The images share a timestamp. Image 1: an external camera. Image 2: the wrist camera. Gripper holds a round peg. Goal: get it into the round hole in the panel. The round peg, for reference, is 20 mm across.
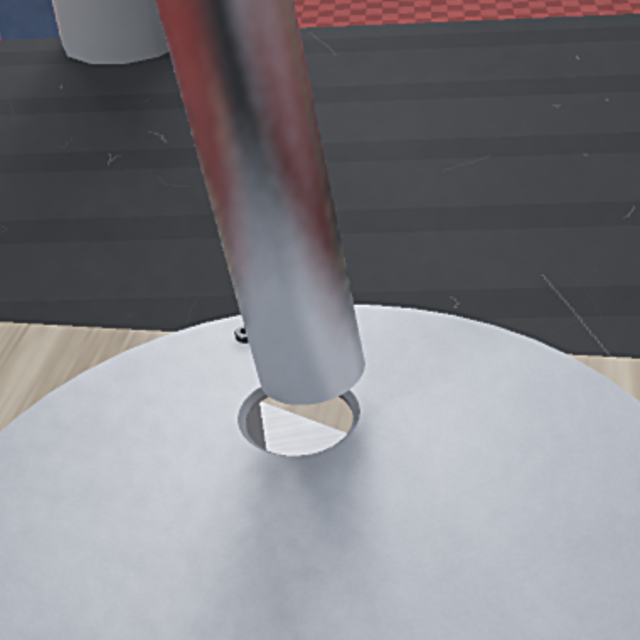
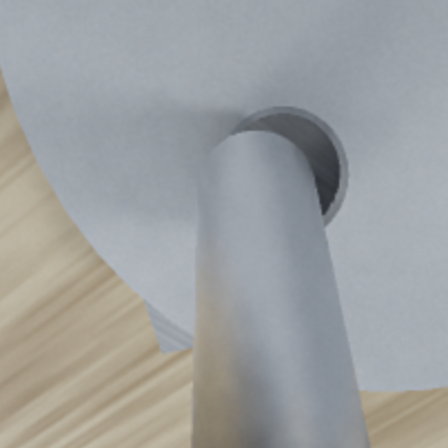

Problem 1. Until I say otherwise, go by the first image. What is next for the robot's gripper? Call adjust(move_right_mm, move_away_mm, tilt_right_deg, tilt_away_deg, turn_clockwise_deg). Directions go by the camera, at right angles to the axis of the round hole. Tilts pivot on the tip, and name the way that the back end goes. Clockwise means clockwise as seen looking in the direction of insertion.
adjust(-3.3, -3.0, 6, -2, 0)
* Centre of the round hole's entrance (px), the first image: (298, 413)
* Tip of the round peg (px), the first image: (312, 370)
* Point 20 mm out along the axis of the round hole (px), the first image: (289, 328)
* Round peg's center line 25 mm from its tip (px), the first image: (285, 256)
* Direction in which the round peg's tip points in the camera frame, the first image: [0.17, 0.78, 0.61]
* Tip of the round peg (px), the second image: (256, 191)
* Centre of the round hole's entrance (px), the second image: (283, 177)
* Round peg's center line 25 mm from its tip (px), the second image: (262, 261)
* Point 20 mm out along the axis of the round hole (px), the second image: (283, 215)
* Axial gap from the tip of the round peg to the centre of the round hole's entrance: 7 mm
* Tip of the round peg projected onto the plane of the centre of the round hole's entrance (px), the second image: (257, 178)
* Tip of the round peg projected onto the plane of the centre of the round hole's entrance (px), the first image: (315, 401)
